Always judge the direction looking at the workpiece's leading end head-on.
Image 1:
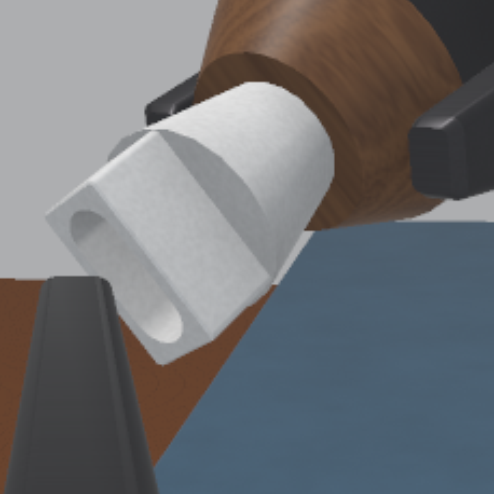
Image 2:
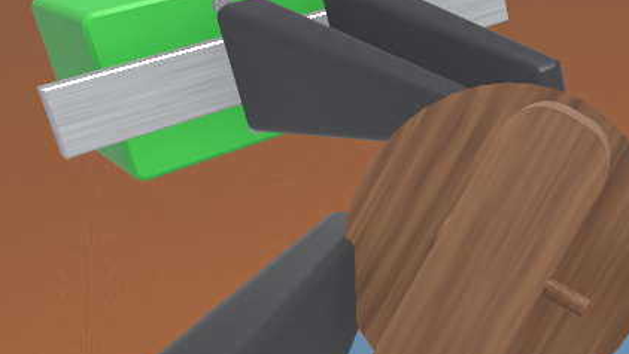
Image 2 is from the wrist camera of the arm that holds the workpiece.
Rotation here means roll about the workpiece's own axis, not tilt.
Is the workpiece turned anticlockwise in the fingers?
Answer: yes

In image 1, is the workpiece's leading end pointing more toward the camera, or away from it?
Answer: toward

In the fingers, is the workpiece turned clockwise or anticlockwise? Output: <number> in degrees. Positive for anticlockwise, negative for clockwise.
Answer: +30
